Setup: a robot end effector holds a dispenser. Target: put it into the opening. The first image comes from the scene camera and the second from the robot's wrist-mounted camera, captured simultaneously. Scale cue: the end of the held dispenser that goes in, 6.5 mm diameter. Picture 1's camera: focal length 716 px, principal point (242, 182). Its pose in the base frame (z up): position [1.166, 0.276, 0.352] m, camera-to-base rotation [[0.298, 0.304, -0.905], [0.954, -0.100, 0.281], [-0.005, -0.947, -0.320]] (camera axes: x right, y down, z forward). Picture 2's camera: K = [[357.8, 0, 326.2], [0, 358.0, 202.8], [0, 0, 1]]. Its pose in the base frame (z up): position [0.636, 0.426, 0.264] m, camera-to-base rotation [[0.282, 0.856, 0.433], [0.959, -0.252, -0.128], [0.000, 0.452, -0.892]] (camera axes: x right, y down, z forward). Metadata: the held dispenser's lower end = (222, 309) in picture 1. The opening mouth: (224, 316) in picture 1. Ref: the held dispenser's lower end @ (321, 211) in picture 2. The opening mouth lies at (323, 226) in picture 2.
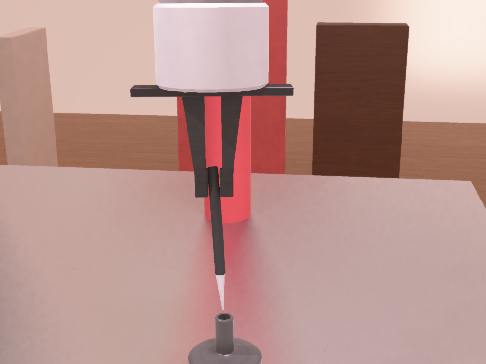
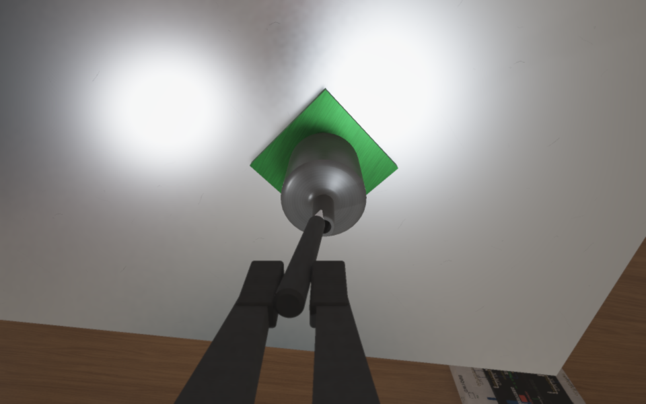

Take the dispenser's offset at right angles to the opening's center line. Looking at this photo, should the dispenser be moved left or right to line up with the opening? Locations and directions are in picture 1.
It should be moved right.
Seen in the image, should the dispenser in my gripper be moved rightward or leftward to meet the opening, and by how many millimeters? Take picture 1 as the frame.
Rightward, 0.9 mm
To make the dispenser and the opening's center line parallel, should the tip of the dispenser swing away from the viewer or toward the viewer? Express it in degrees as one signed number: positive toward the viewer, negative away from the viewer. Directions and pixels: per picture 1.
-16
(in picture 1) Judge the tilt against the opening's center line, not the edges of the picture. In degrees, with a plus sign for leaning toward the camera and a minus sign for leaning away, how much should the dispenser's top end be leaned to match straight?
+16°
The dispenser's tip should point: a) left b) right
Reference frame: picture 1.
a
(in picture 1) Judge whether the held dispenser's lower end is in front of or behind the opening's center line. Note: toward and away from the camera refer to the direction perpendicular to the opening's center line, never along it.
behind
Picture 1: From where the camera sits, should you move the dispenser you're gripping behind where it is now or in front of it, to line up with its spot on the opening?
In front
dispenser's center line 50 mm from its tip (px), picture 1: (218, 241)
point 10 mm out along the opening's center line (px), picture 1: (224, 304)
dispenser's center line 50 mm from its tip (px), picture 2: (311, 238)
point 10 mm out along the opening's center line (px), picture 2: (322, 236)
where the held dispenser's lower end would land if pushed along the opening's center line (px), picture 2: (321, 210)
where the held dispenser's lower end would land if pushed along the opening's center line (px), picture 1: (223, 310)
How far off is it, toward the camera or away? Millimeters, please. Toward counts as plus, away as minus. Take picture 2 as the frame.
+9.7 mm
